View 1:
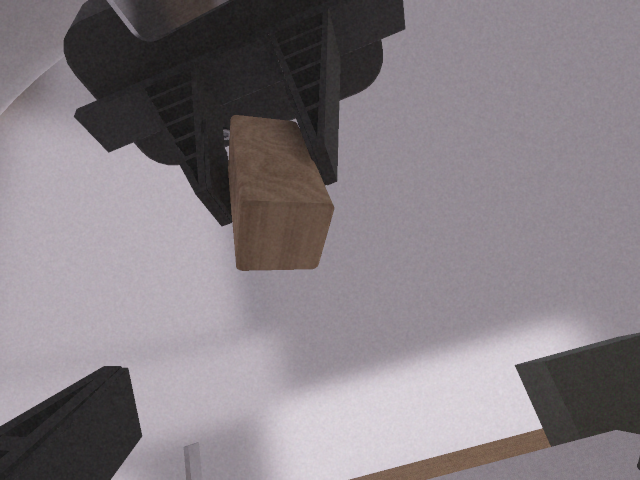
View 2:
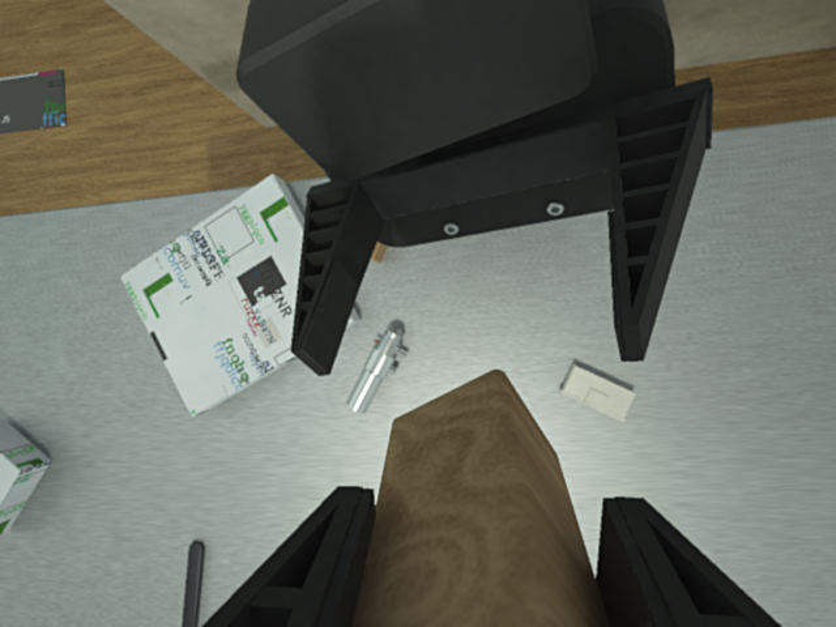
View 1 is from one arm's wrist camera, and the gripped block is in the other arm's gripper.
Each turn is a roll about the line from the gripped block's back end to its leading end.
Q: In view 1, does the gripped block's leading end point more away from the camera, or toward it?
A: toward

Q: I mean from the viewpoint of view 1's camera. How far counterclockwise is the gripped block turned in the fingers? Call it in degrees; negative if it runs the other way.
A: -30

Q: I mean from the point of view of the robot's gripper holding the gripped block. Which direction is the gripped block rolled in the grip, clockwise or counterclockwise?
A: counterclockwise

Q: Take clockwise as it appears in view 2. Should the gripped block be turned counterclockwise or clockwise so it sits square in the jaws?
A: clockwise
